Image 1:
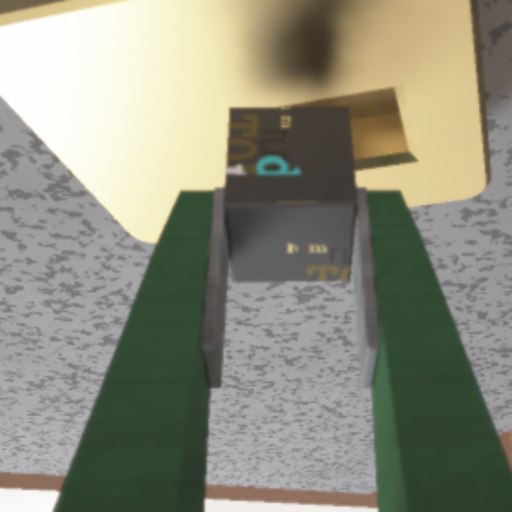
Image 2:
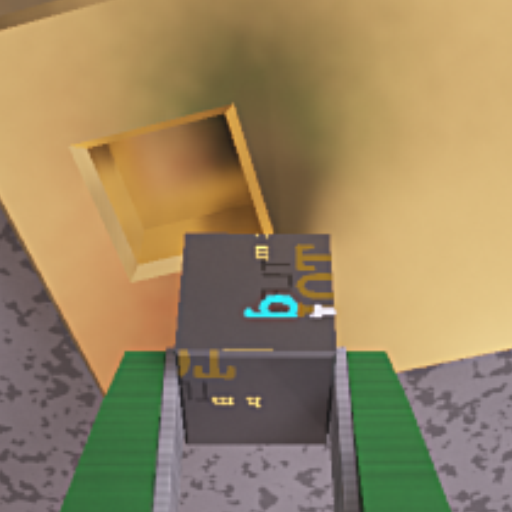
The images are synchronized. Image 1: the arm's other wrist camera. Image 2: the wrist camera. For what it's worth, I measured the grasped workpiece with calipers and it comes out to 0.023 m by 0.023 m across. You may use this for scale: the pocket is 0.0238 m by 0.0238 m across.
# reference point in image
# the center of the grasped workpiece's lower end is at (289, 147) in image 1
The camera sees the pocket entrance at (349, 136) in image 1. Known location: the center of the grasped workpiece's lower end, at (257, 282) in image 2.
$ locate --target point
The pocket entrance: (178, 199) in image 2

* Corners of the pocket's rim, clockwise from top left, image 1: (283, 112), (394, 93), (410, 158), (311, 173)
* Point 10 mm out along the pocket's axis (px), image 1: (351, 173)
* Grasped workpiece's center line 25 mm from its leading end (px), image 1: (291, 243)
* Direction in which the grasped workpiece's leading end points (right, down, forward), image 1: [-0.04, -0.77, 0.64]
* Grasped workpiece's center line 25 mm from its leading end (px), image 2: (256, 399)
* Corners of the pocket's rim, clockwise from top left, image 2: (84, 154), (225, 118), (264, 241), (137, 271)
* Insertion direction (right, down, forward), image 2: [-0.03, -0.67, 0.74]
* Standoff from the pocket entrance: 10 mm
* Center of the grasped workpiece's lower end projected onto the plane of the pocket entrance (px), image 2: (257, 248)
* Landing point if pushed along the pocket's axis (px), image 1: (289, 107)
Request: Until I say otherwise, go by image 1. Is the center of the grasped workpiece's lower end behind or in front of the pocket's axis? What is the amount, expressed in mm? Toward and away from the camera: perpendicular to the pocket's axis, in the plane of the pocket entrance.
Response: In front, 10 mm
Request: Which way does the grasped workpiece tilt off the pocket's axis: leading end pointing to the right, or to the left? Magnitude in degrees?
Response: Left, 1 degree
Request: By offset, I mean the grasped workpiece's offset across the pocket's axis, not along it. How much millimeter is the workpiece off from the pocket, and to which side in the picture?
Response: 13 mm to the left
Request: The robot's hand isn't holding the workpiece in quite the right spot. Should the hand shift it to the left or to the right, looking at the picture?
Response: It should shift it to the right.
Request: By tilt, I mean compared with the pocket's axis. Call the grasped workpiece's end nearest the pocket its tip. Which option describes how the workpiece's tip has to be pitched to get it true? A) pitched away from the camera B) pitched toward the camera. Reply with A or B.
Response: B
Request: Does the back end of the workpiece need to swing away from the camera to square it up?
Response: Yes
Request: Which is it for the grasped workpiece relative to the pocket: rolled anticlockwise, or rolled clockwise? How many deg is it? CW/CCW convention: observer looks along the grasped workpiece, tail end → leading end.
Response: Clockwise, 15 degrees
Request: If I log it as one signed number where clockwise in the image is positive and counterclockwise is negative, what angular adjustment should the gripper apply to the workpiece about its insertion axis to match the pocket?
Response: -15°
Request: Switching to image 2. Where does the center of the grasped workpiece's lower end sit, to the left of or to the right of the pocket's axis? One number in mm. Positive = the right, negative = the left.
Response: +14
